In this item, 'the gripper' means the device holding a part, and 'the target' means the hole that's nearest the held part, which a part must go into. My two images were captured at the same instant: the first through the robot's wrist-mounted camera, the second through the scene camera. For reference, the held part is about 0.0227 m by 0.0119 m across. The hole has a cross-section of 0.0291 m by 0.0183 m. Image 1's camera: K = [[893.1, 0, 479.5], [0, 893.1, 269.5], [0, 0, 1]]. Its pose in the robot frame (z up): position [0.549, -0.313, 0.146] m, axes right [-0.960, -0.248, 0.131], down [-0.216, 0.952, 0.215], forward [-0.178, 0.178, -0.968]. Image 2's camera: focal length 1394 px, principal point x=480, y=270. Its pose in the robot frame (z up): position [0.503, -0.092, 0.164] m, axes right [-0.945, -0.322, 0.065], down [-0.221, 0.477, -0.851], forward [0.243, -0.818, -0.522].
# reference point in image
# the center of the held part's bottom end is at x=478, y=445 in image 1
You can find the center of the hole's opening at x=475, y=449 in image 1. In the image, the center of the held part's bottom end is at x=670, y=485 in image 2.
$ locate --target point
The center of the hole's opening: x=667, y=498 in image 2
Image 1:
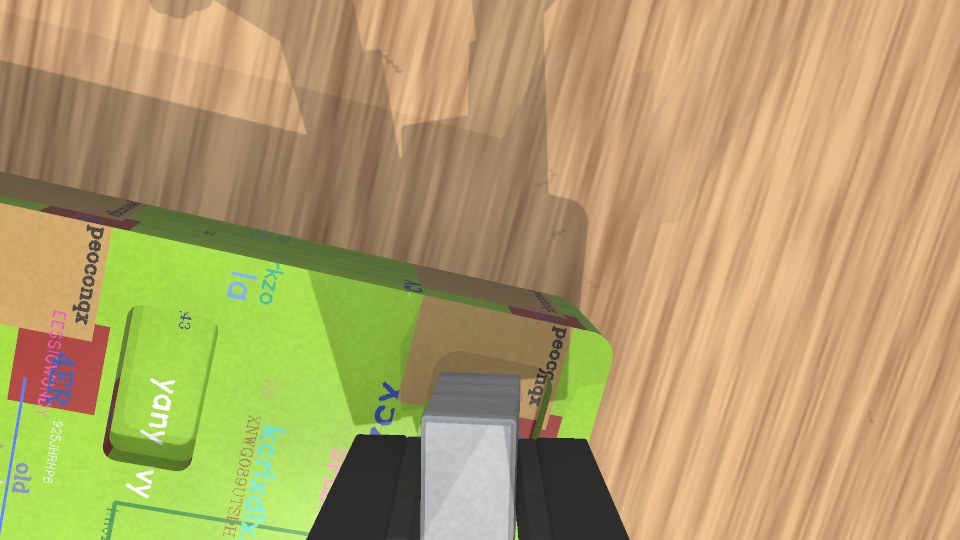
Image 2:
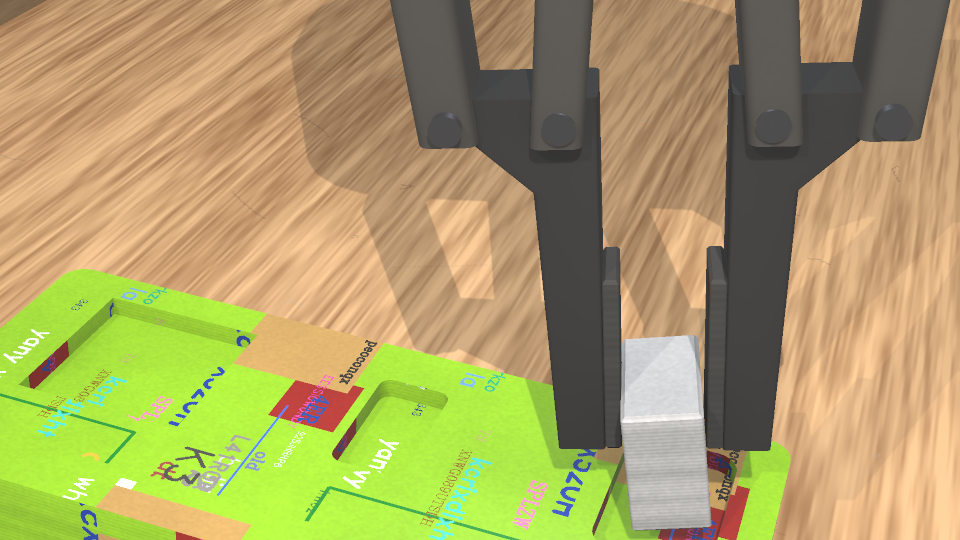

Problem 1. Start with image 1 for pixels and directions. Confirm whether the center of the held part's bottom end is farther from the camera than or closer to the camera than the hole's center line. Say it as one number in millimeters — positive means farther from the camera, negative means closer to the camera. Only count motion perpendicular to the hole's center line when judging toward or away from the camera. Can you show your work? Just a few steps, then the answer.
Image 1: leading end at x=478, y=445, hole at x=475, y=449
Image 2: leading end at x=670, y=485, hole at x=667, y=498
Let g be the gap along the axis, d the offset away from image 1's camera, and s the offset to the right in image 1
s ≈ 0.7 mm
In image 1 it looks -0.3 mm out along the axis: 0.42 g + 0.91 d - 0.01 s = -0.3
In image 2 it looks 2.1 mm out along the axis: 0.77 g - 0.58 d + 0.27 s = 2.1
Solving: g = 1.7 mm, d = -1.1 mm
Final answer: -1.1

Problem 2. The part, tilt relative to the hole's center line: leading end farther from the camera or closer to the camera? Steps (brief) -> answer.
Leading end at x=478, y=445
20 mm back along its center line: x=467, y=502
If it were straight, that would be at x=499, y=509
The difference has a component of 14.6 px closer to the camera
At about 7.16 px/mm, that's 14.6 / 7.16 = 2.0 mm
Its rear end leans asin(2.0 / 20) = 6° that way, so its leading end points farther from the camera
Final answer: farther

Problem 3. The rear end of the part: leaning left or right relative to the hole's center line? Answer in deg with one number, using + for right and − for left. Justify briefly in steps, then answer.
Leading end at x=478, y=445
20 mm back along its center line: x=467, y=502
If it were straight, that would be at x=499, y=509
The difference has a component of 28.5 px left
At about 7.91 px/mm, that's 28.5 / 7.91 = 3.6 mm
Its rear end leans asin(3.6 / 20) = 10° that way, so its leading end points right
Final answer: -10

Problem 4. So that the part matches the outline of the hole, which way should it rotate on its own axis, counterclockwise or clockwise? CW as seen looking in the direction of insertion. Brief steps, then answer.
Across its leading end, its midline runs from x=443, y=444 to x=514, y=447
Matched to the hole, that would run from x=444, y=436 to x=513, y=455
So it's rolled about 13° counterclockwise
Final answer: clockwise
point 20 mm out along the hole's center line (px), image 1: x=494, y=512
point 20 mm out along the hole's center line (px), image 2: x=685, y=396
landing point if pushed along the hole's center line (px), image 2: x=668, y=493
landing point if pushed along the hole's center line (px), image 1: x=477, y=441

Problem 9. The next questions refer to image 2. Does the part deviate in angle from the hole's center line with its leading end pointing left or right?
right

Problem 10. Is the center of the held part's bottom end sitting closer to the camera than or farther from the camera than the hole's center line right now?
farther

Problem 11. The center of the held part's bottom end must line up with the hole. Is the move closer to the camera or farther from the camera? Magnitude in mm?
closer, 1.3 mm
